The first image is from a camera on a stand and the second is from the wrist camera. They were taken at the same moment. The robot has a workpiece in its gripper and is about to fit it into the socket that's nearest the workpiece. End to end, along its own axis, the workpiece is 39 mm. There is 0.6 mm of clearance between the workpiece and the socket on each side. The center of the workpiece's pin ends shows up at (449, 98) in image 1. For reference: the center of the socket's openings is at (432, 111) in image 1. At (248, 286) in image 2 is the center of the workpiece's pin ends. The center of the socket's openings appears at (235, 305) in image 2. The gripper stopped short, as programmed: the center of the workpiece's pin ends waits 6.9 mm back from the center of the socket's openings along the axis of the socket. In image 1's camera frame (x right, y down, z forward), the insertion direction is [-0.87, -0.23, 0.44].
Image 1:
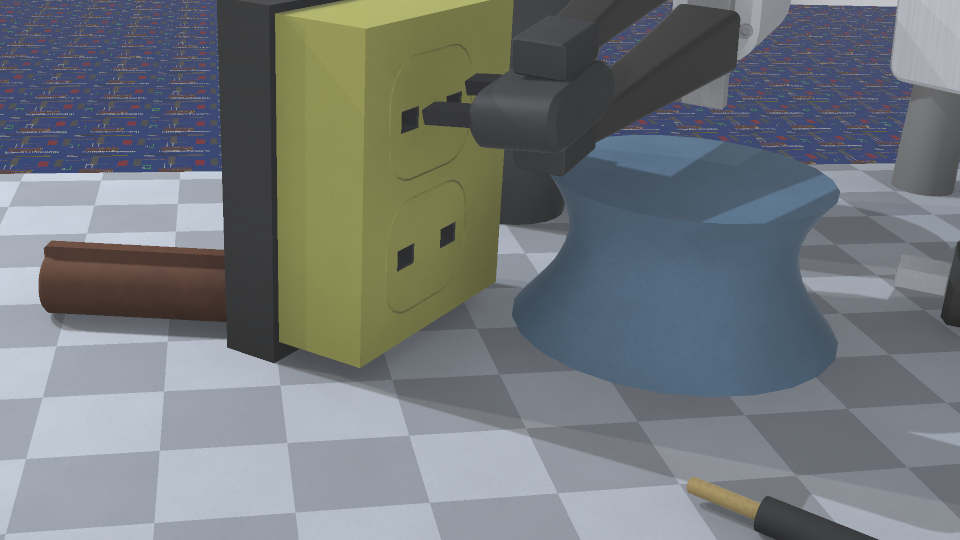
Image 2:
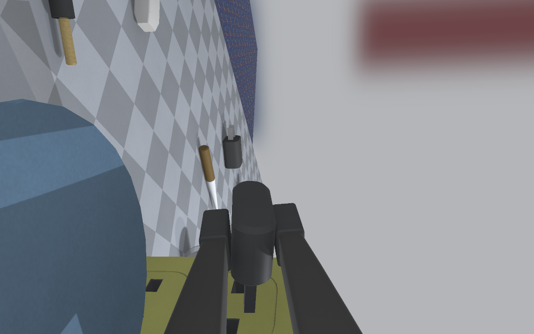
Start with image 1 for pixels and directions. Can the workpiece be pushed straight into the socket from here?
No. Tilt the workpiece's tail end 6.4 degrees down in the image, pivoting on its leading end. Twist it 9.4 degrees clockwise, as seen from its tail end. Shift the workpiece 0.44 cm down in the image and 0.44 cm away from the camera. Then guide it straight in.
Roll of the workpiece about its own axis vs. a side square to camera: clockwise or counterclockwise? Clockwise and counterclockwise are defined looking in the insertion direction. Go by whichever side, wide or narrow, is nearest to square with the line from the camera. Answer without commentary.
counterclockwise
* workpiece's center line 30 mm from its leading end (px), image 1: (553, 104)
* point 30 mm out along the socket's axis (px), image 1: (532, 131)
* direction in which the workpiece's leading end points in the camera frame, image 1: [-0.87, -0.12, 0.48]
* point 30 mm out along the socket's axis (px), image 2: (228, 242)
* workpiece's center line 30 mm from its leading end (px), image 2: (251, 222)
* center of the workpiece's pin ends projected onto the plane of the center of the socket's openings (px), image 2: (249, 300)
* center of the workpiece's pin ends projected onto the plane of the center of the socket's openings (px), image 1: (427, 93)
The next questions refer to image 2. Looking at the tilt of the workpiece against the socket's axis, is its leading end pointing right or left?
left
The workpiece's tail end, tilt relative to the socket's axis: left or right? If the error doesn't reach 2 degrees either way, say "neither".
right
